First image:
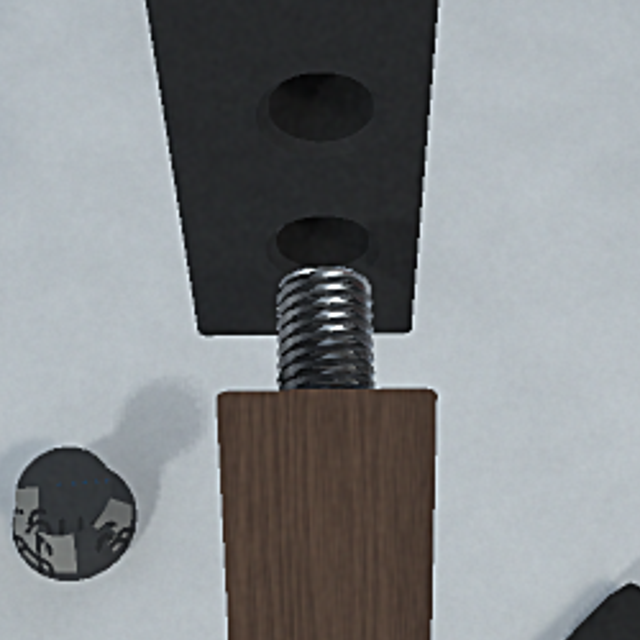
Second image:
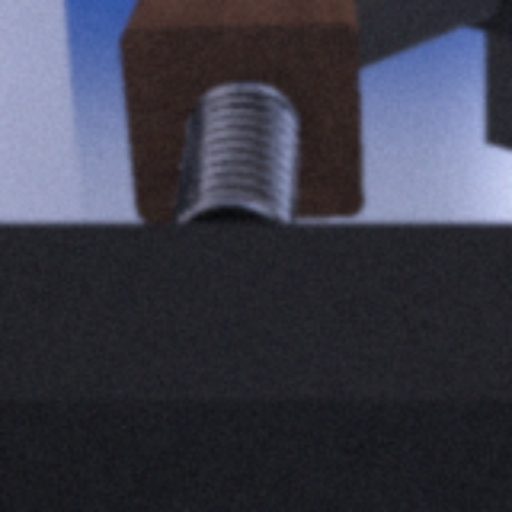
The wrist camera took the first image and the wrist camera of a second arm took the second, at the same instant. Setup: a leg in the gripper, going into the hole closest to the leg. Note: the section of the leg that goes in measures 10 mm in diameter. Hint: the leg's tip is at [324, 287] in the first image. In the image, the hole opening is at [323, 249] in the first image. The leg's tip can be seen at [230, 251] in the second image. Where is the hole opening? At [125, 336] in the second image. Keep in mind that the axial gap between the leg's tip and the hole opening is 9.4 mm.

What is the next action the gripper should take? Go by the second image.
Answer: Swing the leg's tail end 2 degrees right, pivoting on its tip. Shift the leg 6.5 mm left and 1.6 mm away from the camera. Then slide it straight in.
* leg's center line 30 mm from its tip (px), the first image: [328, 567]
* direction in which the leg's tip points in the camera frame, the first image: [-0.03, -0.82, 0.57]
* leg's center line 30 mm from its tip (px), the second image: [253, 45]
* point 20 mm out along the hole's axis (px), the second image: [164, 172]
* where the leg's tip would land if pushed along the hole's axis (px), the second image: [217, 334]
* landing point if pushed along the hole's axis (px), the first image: [324, 214]
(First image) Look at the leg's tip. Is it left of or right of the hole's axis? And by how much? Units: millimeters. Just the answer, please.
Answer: right, 0.1 mm
